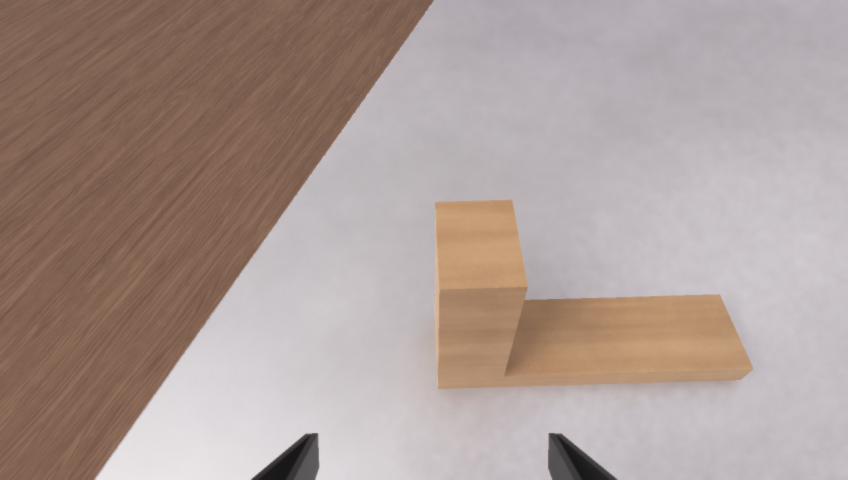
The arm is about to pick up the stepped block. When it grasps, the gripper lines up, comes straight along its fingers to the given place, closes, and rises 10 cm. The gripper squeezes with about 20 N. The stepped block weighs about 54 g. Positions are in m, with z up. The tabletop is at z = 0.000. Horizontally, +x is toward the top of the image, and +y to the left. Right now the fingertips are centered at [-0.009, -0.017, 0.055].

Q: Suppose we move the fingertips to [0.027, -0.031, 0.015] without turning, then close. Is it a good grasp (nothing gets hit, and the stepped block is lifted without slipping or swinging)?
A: No

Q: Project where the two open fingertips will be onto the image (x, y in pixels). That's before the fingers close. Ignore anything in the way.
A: [388, 379] and [551, 379]

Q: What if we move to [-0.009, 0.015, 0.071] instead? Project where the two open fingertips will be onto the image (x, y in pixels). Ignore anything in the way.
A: [171, 431] and [422, 431]

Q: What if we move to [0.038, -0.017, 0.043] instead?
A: [343, 313] and [520, 313]

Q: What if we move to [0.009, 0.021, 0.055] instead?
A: [192, 384] and [401, 383]

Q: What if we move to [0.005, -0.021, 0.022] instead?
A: [356, 434] and [536, 434]
